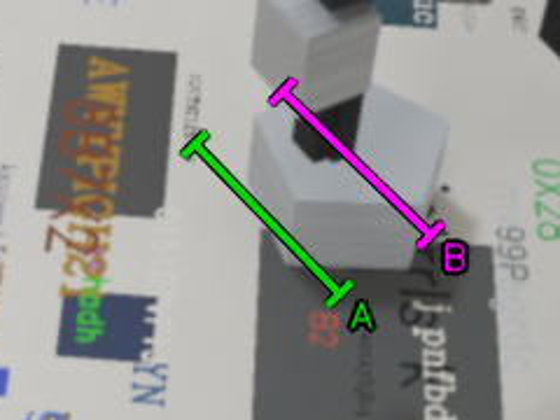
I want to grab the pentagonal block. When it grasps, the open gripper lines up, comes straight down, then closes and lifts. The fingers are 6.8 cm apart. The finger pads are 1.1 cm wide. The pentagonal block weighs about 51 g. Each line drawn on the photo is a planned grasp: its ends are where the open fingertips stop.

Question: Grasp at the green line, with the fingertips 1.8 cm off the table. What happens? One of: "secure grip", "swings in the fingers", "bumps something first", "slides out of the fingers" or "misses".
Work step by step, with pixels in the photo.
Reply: Open fingertips: (194, 144) and (339, 293)
Way in: clear.
The fingers overlap it by 1.0 cm from their tips.
They meet a corner or a slope.
That's too steep for friction to hold.
Answer: slides out of the fingers
